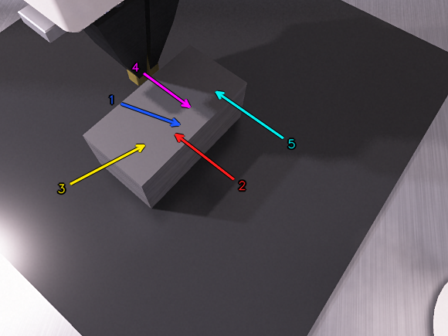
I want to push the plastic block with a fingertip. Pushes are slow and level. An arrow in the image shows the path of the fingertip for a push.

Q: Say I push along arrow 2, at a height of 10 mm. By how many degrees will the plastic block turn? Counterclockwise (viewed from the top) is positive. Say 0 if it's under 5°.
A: 0
